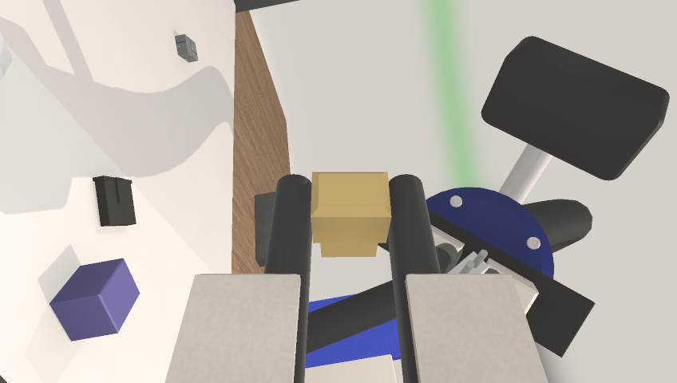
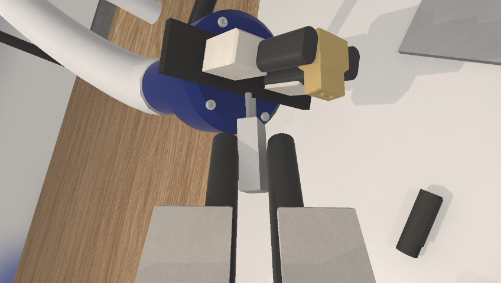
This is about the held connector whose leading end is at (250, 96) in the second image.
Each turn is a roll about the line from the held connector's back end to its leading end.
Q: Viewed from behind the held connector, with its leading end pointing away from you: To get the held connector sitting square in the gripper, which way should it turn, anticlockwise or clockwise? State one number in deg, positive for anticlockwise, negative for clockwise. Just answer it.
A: -17

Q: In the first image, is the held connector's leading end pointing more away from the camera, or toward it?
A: toward

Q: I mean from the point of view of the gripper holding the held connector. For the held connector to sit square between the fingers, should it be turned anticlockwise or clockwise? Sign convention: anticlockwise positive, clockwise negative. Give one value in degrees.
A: -17

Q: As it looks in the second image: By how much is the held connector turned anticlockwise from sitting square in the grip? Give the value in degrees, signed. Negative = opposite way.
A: 17
